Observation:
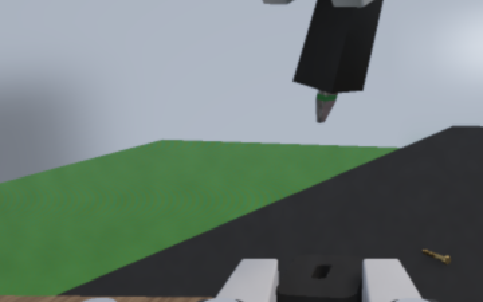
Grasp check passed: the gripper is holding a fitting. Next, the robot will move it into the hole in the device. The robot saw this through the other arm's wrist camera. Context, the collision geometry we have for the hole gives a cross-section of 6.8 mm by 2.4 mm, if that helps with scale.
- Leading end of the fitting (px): (320, 122)
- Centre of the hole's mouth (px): (321, 270)
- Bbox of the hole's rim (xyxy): [311, 263, 331, 278]
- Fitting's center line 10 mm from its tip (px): (337, 55)
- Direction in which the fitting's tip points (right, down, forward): [-0.26, 0.90, 0.34]
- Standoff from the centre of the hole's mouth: 24.2 mm
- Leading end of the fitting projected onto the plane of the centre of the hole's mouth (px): (321, 273)
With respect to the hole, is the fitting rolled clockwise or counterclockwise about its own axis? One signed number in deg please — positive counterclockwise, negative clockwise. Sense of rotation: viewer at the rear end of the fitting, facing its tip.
-11
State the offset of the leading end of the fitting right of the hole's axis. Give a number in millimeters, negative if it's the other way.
0.1
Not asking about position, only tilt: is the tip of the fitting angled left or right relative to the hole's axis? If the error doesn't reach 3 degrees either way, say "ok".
Left
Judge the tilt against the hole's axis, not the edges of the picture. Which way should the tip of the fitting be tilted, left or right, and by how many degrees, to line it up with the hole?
Right, 15 degrees
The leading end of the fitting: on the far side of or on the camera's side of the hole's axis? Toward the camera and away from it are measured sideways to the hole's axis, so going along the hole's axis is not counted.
Camera's side
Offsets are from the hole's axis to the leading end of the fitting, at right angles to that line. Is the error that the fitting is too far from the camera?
No
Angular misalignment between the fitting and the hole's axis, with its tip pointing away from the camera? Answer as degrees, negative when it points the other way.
0
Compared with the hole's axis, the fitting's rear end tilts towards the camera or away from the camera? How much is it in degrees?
0 degrees
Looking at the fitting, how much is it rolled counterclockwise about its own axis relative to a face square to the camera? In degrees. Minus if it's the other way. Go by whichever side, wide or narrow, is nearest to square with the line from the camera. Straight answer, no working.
-18
